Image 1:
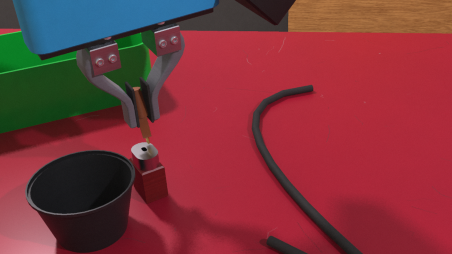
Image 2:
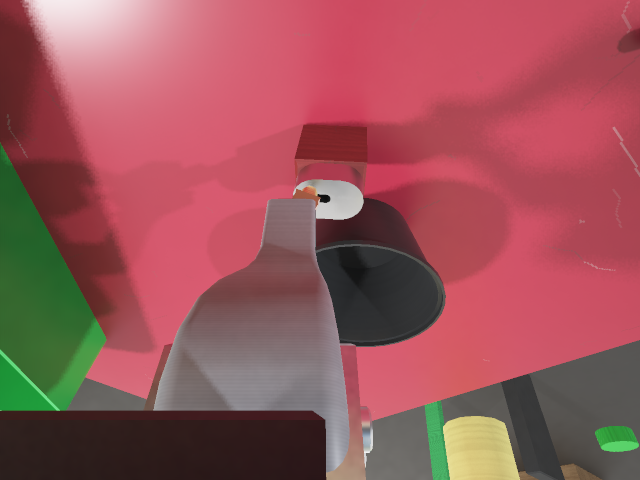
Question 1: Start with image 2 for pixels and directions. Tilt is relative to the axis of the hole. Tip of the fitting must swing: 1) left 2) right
1
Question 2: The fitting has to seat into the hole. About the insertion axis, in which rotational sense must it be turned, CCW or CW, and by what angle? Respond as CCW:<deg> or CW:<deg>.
CCW:14
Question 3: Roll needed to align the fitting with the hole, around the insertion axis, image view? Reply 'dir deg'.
ccw 14
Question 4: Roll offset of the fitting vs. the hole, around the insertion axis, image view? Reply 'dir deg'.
cw 14
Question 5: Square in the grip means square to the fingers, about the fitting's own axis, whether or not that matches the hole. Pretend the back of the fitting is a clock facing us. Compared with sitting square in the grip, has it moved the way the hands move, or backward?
It has moved the way the hands move, 14°.
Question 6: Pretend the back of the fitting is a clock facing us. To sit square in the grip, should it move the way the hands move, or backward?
It should move backward, 14°.
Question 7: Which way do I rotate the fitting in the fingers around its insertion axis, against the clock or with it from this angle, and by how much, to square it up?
Against the clock, 14°
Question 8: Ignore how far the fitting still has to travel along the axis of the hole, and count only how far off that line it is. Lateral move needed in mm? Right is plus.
3.6 mm
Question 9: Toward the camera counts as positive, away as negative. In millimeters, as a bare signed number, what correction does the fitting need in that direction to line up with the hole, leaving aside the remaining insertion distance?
-4.5
